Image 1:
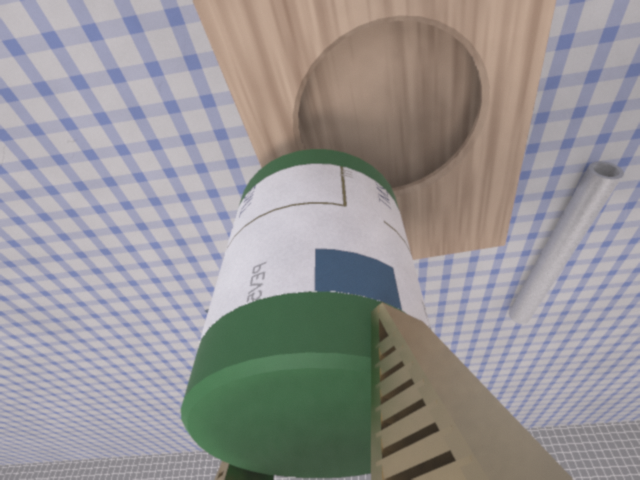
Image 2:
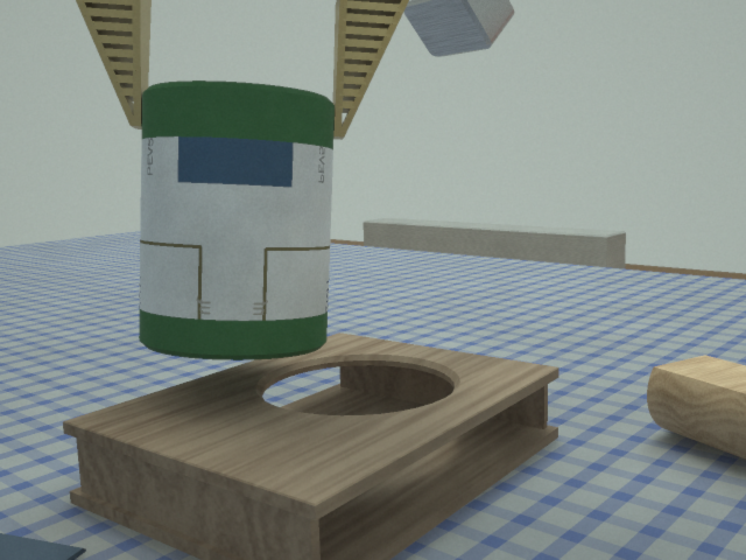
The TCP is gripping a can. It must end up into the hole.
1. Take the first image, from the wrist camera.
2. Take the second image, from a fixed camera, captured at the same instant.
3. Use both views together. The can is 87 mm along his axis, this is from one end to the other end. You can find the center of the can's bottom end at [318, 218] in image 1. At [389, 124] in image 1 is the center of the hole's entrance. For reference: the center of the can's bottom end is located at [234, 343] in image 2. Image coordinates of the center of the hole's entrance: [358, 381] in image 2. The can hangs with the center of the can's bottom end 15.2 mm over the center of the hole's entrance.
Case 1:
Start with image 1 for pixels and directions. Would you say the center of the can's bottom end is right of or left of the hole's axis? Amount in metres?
Left, 0.032 m
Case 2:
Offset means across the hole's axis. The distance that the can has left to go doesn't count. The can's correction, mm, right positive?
32 mm
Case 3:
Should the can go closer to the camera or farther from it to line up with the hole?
Closer
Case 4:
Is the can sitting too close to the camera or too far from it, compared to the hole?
Too far
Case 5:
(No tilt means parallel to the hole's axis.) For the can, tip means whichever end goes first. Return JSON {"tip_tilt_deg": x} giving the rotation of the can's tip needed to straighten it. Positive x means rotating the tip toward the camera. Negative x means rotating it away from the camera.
{"tip_tilt_deg": 6}
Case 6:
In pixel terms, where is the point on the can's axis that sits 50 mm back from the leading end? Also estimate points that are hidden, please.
[317, 314]
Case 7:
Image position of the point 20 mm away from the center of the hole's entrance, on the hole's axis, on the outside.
[397, 154]
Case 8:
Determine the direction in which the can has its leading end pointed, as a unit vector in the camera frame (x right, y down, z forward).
[0.00, -0.66, 0.75]
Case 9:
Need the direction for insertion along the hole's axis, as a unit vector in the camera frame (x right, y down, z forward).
[-0.02, -0.73, 0.68]
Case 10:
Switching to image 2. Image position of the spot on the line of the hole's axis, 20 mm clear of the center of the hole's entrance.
[356, 326]
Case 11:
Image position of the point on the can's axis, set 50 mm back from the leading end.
[238, 201]
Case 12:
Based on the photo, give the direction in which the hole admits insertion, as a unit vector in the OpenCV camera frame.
[0.03, 0.98, 0.17]
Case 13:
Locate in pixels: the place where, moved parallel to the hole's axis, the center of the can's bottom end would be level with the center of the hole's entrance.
[237, 385]
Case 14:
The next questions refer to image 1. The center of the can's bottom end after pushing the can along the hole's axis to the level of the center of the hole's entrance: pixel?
[317, 195]
